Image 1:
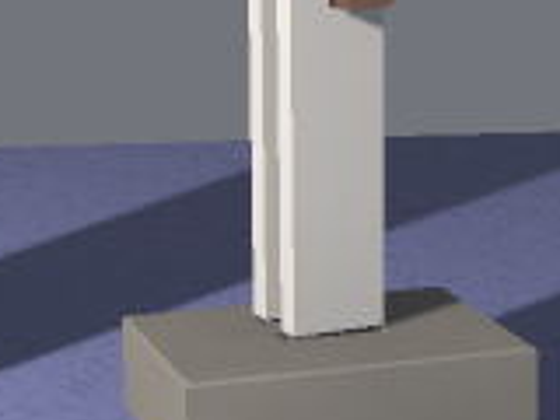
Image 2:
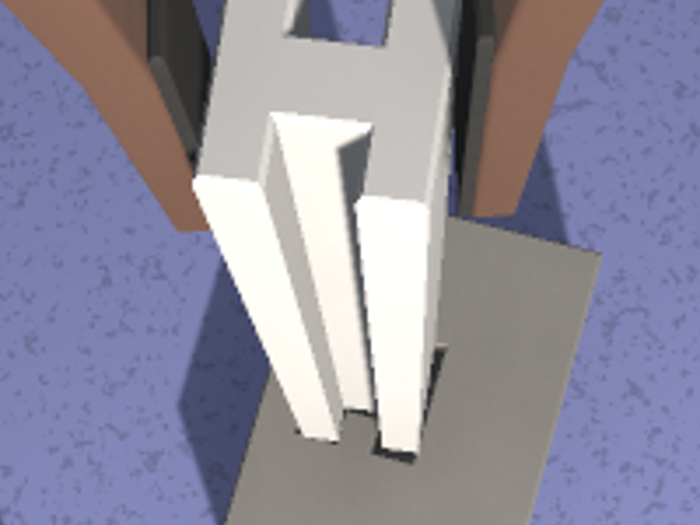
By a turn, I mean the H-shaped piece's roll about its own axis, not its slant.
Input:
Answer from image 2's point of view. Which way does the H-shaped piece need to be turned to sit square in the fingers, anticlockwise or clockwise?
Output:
Anticlockwise
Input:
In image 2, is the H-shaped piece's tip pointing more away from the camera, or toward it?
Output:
Away
